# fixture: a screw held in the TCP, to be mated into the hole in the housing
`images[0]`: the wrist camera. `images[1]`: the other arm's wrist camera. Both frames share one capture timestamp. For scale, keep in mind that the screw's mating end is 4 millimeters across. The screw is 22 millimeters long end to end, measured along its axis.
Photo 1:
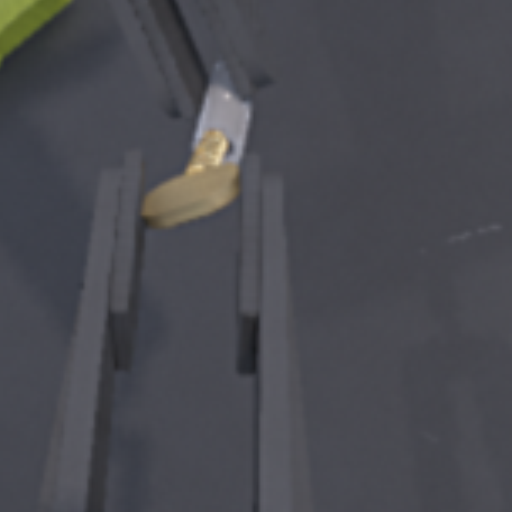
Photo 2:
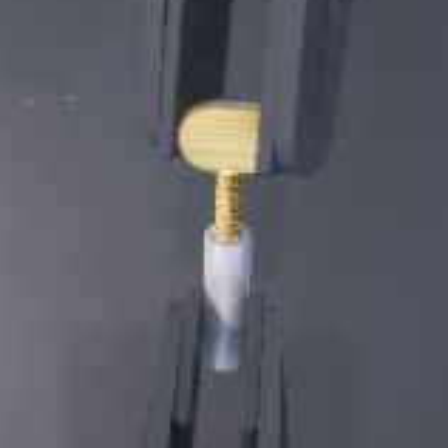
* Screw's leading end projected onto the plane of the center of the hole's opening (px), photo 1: (214, 139)
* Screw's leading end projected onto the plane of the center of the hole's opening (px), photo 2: (227, 238)
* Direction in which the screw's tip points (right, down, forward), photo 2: [-0.05, 0.69, 0.72]

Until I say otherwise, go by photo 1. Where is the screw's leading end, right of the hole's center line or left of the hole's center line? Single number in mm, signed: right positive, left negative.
-0.8

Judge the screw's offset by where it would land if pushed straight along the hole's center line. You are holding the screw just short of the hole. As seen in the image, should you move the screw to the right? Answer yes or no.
Yes

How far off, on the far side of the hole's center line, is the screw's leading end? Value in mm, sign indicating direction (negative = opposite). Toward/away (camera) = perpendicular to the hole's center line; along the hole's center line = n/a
-1.3

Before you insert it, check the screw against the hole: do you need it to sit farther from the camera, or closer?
Farther
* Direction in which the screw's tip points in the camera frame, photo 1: [0.16, -0.53, 0.83]
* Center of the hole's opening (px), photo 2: (228, 233)
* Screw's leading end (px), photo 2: (227, 234)
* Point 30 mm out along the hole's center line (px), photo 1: (191, 270)
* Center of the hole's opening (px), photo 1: (218, 148)
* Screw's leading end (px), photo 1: (214, 142)

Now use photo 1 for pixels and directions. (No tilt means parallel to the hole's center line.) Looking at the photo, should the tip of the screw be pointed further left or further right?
It should be pointed further left.

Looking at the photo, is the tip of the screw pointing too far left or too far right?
It's pointing too far right.
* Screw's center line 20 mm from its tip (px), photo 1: (187, 206)

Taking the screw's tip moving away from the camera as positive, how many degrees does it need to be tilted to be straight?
-4°

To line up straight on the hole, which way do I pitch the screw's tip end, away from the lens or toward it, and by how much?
Toward the lens, 4°

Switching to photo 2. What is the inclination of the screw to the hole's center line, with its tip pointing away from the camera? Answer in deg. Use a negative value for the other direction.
6

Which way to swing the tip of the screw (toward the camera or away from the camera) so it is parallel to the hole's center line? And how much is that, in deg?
Toward, 6°
